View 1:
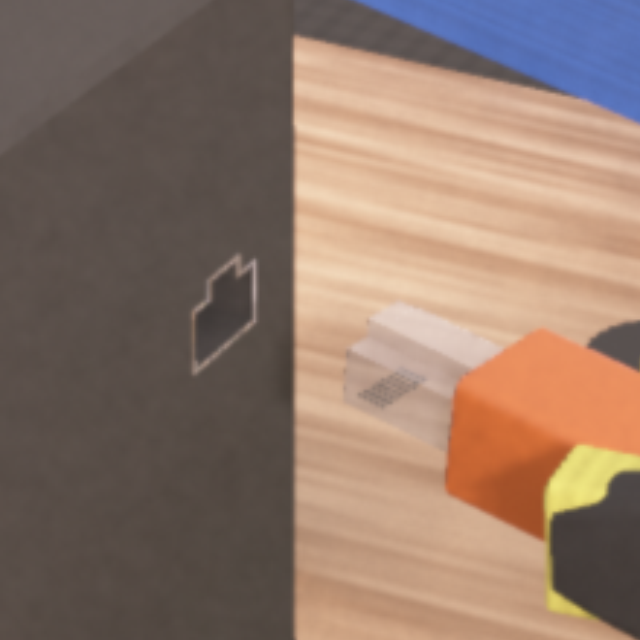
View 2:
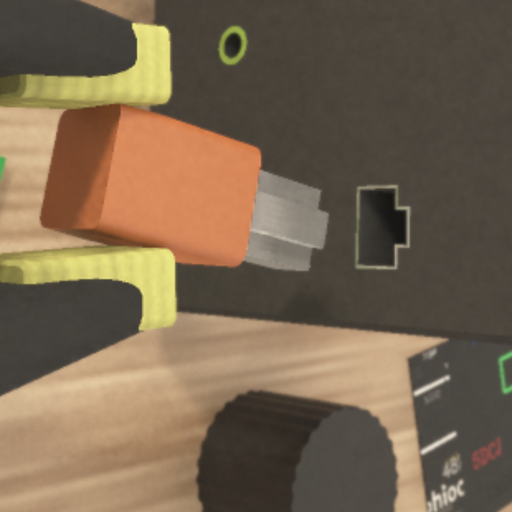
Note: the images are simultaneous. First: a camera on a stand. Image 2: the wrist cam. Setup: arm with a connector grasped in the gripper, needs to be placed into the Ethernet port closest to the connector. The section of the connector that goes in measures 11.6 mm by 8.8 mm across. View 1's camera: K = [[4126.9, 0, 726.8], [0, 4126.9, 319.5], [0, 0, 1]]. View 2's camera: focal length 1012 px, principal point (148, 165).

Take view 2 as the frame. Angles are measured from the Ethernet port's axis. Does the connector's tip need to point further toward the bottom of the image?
No

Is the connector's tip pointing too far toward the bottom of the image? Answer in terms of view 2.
Yes

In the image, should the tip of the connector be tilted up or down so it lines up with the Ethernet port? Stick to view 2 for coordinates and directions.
up

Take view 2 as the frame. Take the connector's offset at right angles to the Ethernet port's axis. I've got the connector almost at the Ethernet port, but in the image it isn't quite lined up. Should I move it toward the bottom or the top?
top

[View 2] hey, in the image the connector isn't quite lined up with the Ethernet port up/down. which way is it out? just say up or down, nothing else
down

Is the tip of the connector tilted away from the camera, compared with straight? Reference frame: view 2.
No
